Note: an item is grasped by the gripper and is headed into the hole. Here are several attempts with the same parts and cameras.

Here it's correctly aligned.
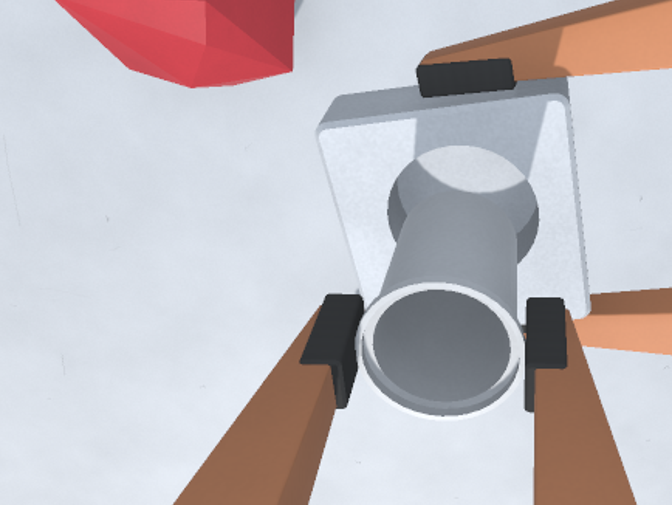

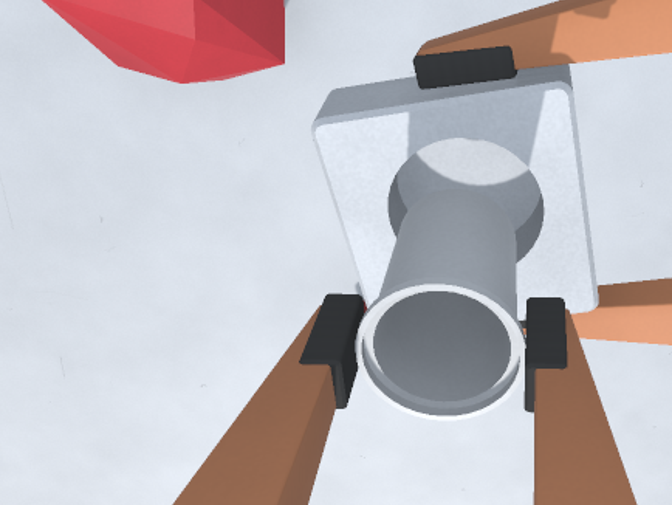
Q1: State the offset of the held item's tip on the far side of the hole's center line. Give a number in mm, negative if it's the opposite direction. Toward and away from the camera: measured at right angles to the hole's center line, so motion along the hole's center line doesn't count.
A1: 2.6
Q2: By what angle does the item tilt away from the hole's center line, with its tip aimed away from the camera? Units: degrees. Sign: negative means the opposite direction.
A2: 0
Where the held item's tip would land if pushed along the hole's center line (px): (460, 222)
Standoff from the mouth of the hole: 7.9 mm

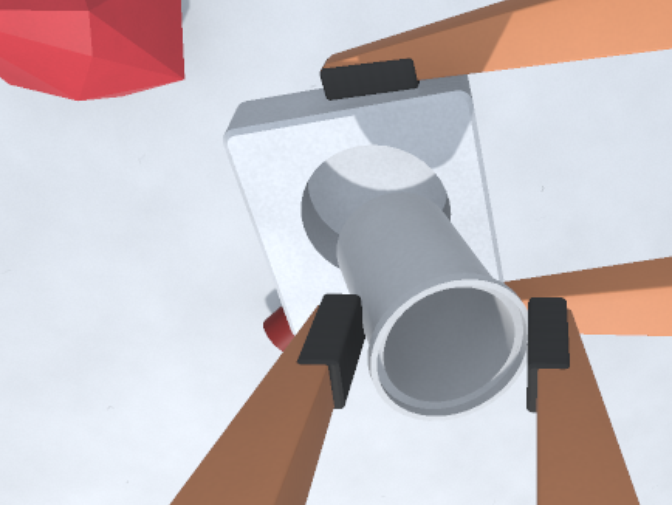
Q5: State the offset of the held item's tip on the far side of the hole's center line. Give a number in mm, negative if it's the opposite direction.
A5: -2.9
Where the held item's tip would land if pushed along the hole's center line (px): (396, 204)
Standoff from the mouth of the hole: 18.7 mm

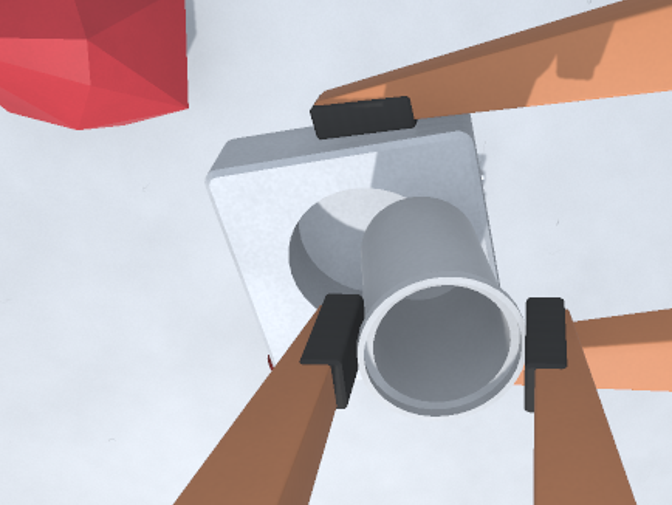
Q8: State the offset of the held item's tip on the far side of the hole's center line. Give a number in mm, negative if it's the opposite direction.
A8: -4.4
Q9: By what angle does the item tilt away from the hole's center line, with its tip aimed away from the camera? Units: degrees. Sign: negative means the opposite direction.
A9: 2
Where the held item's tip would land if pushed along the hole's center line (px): (420, 247)
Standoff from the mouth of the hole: 1.6 mm

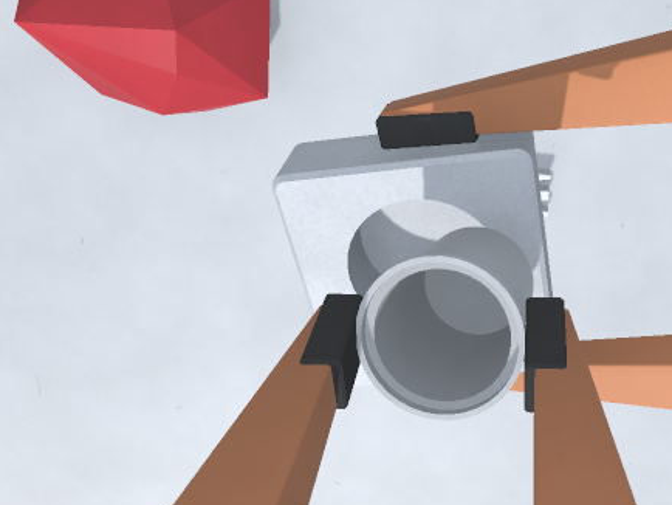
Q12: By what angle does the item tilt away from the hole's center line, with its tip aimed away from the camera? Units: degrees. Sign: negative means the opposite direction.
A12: 16
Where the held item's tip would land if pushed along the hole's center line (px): (478, 273)
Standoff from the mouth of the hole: 3.6 mm

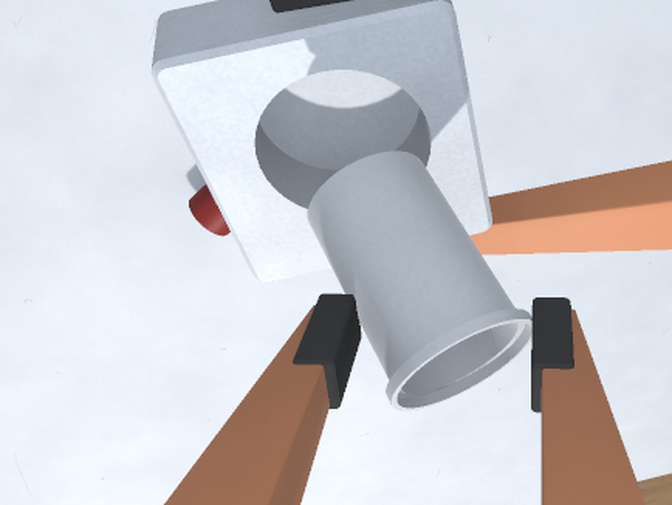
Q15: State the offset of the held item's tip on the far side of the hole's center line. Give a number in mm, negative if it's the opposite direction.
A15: 3.6
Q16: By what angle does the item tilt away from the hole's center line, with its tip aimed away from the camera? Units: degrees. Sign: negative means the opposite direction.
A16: -19
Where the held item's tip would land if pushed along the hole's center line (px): (362, 162)
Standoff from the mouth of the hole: 9.7 mm

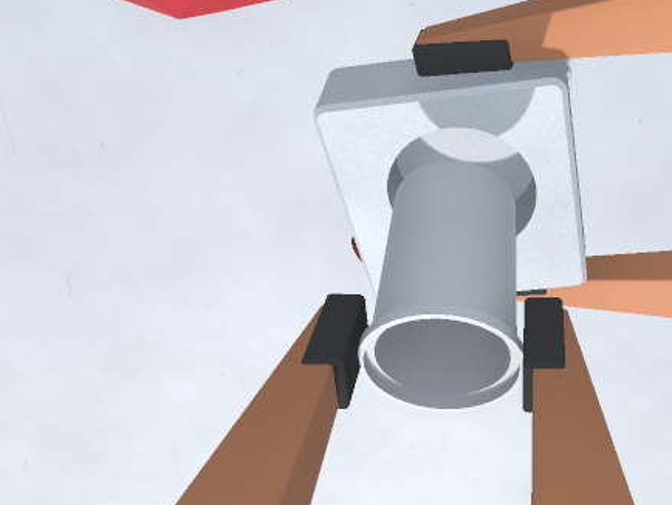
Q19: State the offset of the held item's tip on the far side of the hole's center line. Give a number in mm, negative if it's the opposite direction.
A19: -8.3
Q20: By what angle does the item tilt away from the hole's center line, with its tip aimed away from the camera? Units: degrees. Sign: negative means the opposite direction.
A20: -9
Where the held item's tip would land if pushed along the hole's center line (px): (461, 160)
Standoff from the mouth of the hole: 16.9 mm

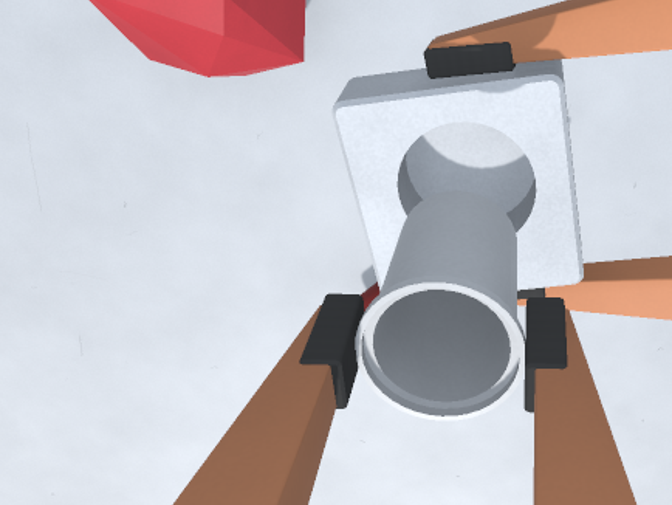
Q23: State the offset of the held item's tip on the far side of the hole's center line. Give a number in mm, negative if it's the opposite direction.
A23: -2.1
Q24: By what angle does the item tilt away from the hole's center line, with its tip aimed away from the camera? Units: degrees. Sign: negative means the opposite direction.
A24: 0
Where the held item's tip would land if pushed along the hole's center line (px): (469, 180)
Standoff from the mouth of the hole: 29.7 mm
